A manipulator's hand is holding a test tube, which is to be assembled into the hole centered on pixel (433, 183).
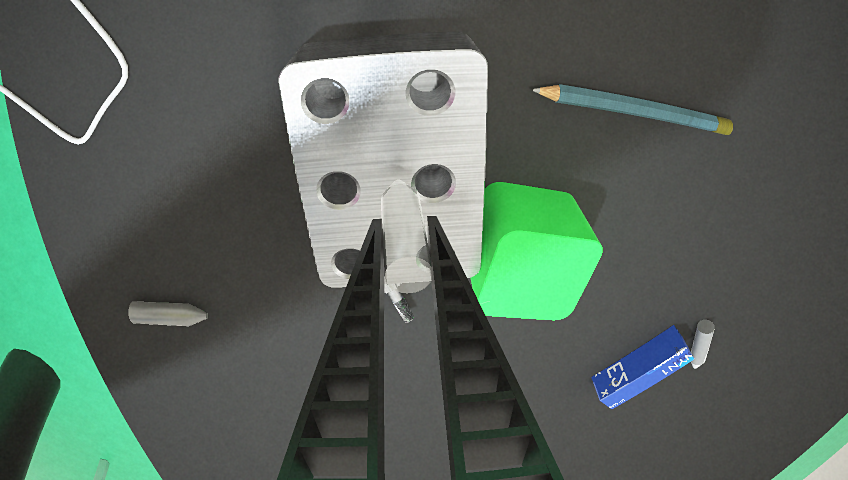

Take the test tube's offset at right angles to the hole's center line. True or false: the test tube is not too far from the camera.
True
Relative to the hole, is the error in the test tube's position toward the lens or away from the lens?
Toward the lens
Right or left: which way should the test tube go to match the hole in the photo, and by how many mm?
Right, 15.8 mm
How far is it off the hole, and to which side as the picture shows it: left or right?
15.8 mm to the left
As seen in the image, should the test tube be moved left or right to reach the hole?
Right
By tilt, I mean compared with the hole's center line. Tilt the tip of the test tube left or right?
Right
